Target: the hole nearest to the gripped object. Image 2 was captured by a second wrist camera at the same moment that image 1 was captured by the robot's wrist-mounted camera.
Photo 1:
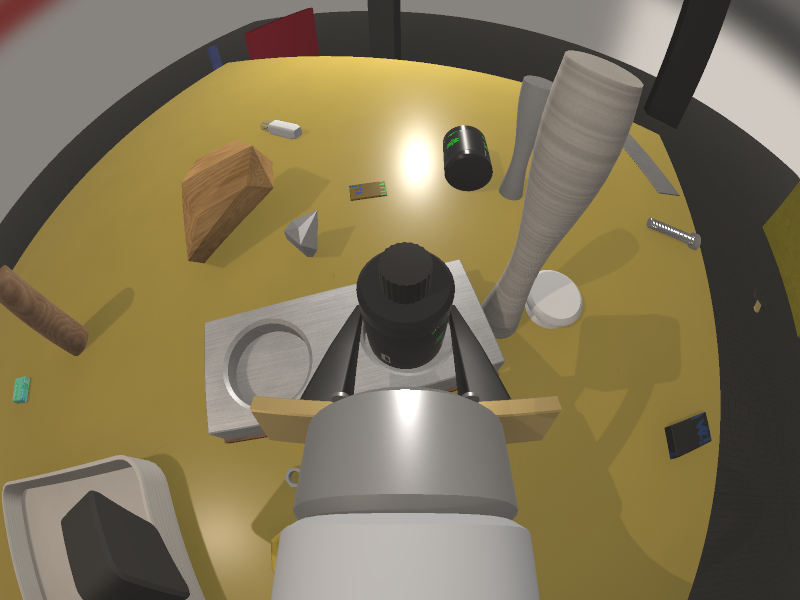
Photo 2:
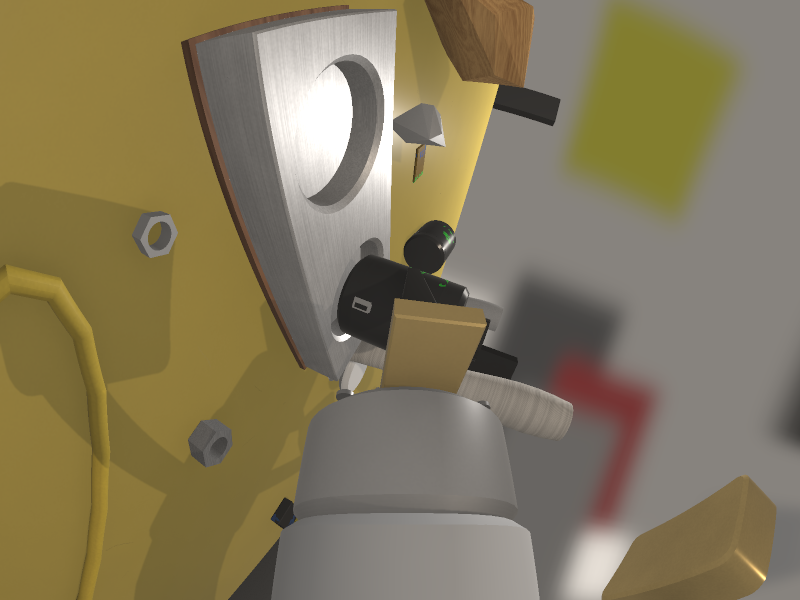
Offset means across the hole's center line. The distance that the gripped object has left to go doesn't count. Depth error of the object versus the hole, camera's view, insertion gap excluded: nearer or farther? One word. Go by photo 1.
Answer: nearer
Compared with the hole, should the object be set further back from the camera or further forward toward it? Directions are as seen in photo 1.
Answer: Further back
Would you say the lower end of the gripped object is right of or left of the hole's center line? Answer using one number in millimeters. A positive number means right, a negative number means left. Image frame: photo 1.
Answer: -1
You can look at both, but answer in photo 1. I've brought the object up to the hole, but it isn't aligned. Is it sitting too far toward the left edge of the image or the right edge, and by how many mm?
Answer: The left edge, 1 mm
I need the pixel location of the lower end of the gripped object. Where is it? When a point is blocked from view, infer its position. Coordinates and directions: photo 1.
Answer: (405, 334)
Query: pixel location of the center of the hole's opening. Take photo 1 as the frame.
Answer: (408, 327)
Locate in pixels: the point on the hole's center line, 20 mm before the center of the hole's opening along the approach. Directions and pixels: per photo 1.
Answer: (409, 307)
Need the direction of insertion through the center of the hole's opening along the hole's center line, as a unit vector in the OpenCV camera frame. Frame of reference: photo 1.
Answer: [0.00, 0.51, 0.86]
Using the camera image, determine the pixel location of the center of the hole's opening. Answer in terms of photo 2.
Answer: (359, 290)
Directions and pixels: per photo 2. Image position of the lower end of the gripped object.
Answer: (356, 292)
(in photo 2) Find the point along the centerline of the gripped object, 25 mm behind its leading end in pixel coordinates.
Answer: (407, 312)
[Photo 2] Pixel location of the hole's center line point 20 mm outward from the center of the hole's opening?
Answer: (400, 305)
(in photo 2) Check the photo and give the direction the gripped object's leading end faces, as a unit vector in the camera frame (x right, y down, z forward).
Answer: [-0.92, -0.34, 0.21]
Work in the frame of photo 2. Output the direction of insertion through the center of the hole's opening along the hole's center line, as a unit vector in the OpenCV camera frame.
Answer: [-0.92, -0.34, 0.20]
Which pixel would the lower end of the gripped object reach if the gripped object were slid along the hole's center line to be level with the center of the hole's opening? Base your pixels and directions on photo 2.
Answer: (355, 292)
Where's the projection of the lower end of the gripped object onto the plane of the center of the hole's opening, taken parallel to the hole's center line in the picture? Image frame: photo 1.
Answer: (405, 334)
